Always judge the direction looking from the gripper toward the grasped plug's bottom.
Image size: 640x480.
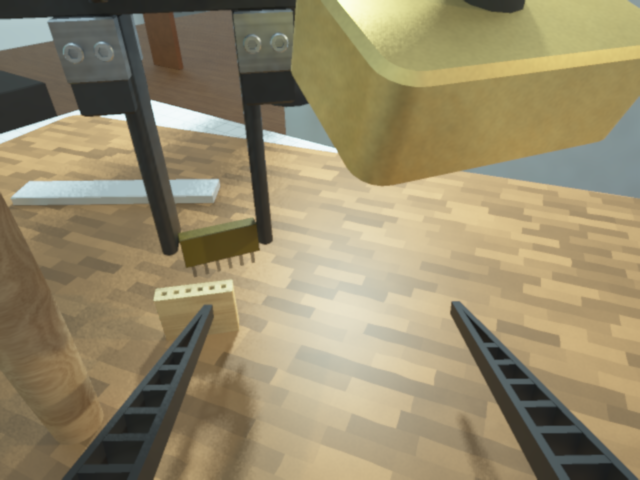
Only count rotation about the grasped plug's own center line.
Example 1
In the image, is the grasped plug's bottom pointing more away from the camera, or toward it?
Away
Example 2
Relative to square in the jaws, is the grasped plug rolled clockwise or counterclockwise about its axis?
Counterclockwise
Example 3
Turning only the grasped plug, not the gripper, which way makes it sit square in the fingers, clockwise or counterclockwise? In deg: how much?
12° clockwise
